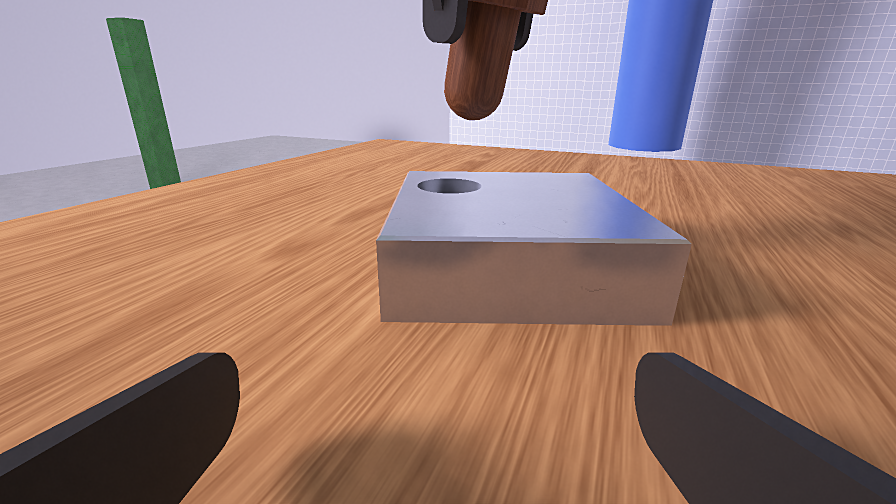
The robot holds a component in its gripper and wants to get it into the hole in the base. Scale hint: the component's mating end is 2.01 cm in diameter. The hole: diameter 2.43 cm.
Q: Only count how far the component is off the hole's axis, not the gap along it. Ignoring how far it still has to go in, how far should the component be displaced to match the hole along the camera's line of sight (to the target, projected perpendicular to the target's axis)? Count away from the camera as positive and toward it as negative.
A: +3 mm

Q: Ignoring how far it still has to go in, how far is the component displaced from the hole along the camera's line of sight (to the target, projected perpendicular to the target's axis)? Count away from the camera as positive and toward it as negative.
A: -3 mm

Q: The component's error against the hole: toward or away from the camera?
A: Toward

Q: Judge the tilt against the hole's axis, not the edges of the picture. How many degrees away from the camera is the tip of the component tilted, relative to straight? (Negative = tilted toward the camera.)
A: 8°

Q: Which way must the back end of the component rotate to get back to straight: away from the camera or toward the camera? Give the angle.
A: Away from the camera, 8°

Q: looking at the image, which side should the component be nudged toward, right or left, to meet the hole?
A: left

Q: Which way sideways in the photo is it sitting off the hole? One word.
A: right

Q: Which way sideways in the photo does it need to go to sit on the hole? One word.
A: left

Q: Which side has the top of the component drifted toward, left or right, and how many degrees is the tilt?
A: Right, 9°

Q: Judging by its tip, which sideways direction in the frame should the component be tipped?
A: Right

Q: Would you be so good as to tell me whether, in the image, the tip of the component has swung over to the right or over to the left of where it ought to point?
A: It has swung 9° over to the left.
